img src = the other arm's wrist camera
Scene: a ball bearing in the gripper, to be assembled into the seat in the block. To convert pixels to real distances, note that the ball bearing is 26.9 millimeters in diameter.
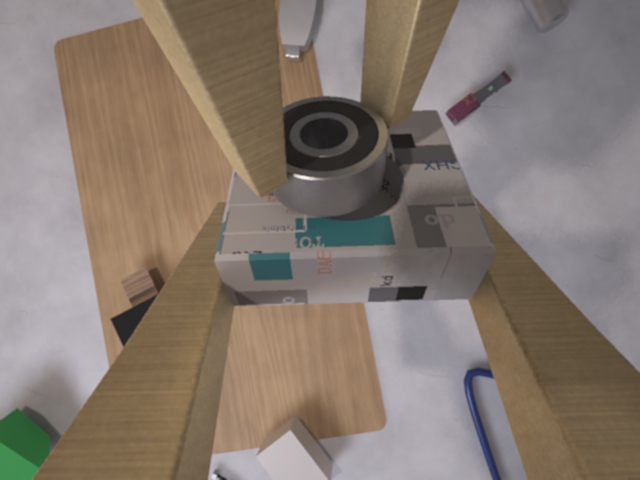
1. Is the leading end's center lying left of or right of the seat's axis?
left
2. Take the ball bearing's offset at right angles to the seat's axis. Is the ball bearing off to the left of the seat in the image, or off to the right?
It's off to the left.
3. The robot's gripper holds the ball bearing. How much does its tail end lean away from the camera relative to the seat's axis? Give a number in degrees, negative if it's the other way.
-4
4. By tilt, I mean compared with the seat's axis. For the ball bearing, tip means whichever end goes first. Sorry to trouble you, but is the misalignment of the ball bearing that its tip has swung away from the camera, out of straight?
Yes
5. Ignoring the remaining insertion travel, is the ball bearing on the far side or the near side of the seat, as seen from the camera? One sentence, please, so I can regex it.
It is on the near side.
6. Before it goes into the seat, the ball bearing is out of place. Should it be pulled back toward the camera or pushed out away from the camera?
Pushed out
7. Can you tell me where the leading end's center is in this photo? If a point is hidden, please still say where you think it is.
(325, 172)
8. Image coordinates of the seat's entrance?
(347, 176)
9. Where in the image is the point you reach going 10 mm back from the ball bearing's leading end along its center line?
(323, 137)
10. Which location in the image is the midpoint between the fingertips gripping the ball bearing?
(326, 146)
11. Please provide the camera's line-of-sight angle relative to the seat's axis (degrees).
50°
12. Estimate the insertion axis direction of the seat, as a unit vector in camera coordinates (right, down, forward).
[0.03, 0.64, 0.77]
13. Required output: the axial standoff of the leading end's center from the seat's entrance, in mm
2.7 mm
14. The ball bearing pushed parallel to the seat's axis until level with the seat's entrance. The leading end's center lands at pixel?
(325, 180)
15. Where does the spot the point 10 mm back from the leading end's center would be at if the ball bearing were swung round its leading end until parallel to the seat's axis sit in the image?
(324, 135)
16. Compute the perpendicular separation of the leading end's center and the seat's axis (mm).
5.4 mm
